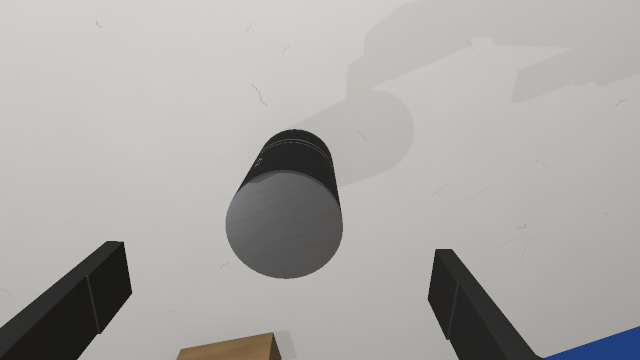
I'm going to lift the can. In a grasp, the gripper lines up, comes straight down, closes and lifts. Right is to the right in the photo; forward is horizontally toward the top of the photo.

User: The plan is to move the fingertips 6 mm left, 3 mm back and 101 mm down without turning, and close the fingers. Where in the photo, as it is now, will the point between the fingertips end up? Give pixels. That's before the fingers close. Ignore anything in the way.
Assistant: [286, 184]

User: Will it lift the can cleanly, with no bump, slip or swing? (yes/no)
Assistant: yes

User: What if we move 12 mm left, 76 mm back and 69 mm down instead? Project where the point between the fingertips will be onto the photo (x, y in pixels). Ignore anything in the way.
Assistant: [276, 313]

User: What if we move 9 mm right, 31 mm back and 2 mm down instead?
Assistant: [307, 335]

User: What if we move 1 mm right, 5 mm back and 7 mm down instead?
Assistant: [287, 271]
